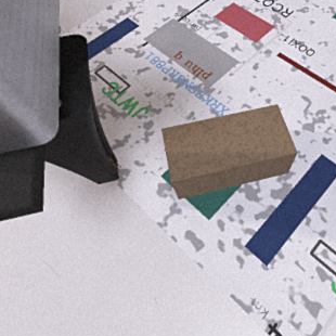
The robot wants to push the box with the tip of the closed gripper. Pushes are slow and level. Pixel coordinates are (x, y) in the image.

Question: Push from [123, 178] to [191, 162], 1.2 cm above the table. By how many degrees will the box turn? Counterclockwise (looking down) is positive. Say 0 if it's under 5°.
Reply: 0
